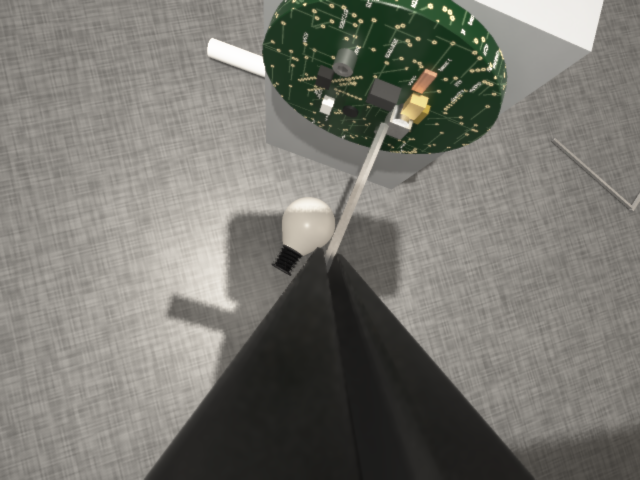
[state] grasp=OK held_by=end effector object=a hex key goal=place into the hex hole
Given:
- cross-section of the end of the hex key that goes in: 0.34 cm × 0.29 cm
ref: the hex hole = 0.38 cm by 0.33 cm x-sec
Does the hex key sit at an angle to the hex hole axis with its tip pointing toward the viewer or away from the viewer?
Away

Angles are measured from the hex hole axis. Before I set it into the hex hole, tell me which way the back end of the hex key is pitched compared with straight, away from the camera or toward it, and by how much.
Toward the camera by 2.5°

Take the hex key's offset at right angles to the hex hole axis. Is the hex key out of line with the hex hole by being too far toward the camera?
No

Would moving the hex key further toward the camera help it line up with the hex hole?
Yes

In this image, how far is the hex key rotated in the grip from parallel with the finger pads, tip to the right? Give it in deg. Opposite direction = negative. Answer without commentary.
6.3

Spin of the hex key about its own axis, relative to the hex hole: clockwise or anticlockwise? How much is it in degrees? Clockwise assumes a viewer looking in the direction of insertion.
Can't tell exactly from this view: somewhere between 24.0° clockwise and 12.0° anticlockwise. A closer look or another angle would help.

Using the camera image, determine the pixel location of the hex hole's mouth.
(342, 69)

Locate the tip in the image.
(384, 125)

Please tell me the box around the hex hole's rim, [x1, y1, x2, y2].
[337, 66, 347, 73]

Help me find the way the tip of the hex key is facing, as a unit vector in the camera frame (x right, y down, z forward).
[0.39, -0.90, 0.18]

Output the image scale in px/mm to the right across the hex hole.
3.2

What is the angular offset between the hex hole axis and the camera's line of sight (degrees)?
57.3

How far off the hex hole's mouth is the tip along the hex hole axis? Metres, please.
0.0064 m

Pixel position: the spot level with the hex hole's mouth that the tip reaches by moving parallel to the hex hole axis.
(389, 108)
